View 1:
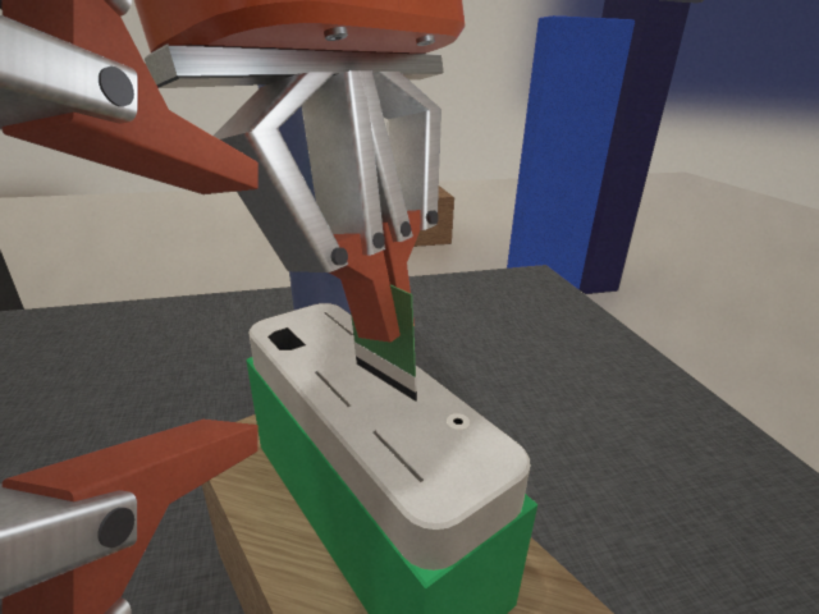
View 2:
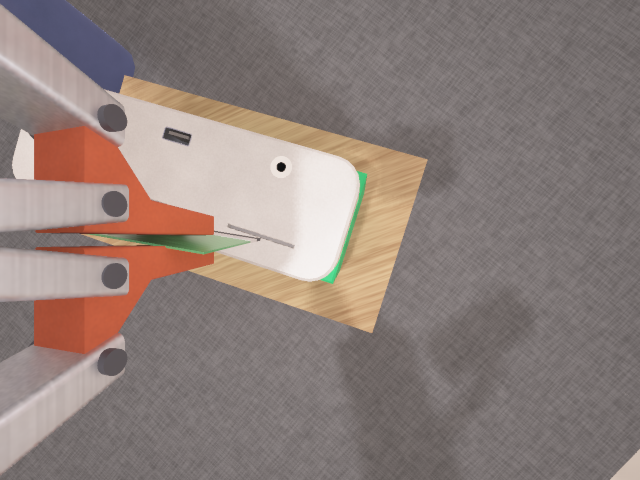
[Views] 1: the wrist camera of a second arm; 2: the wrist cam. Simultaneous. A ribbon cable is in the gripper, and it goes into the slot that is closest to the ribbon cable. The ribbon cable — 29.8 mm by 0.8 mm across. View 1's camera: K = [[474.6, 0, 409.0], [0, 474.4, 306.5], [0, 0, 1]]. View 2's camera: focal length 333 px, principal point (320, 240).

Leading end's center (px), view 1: (385, 381)
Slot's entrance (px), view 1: (396, 454)
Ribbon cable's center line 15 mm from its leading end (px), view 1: (382, 345)
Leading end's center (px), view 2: (218, 232)
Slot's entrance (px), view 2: (260, 236)
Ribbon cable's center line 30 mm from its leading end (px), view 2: (166, 239)
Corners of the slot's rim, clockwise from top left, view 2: (227, 223), (294, 245), (293, 248), (226, 227)
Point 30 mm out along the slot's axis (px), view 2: (234, 234)
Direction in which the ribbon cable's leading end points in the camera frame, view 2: [0.13, -0.08, 0.99]
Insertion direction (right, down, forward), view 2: [0.11, 0.00, 0.99]
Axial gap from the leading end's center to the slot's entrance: 29.8 mm
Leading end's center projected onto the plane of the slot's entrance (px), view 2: (247, 234)
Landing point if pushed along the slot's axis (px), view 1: (385, 446)
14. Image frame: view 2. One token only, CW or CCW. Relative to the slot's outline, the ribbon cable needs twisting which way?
CW
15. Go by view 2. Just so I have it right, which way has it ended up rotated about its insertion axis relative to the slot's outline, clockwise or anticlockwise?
Anticlockwise
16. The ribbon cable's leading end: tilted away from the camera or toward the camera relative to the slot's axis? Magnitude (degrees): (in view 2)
Toward, 1°
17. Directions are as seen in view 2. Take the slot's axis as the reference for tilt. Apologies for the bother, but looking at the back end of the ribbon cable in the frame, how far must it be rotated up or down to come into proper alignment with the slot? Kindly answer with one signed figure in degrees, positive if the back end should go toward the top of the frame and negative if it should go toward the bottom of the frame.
+4°
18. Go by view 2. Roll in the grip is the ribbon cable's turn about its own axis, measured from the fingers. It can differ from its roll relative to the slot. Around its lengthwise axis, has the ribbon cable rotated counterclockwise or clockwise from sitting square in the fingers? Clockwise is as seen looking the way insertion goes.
Clockwise
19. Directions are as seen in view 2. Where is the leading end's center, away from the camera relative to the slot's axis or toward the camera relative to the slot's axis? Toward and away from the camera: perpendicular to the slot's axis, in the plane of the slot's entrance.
Away
